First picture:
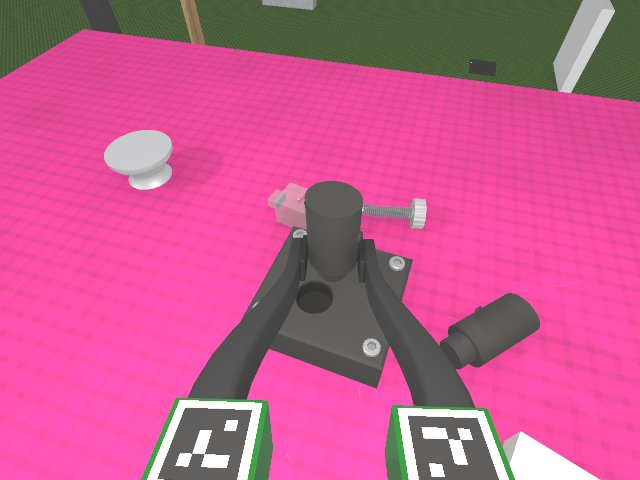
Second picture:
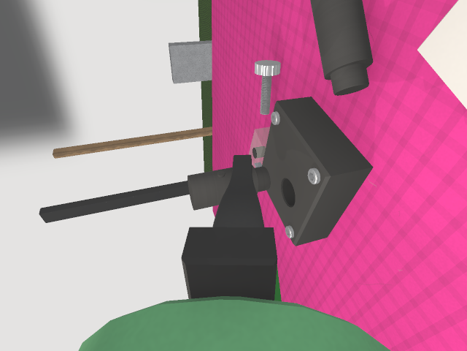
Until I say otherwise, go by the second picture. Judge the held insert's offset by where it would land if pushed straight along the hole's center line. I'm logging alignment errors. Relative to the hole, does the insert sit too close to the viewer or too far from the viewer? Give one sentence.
It sits too far from the viewer.

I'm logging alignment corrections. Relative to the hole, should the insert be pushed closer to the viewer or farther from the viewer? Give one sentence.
It should be pushed closer to the viewer.

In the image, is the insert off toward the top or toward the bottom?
Top

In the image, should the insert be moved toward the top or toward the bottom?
Bottom

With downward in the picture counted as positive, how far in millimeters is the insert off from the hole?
-8.8 mm
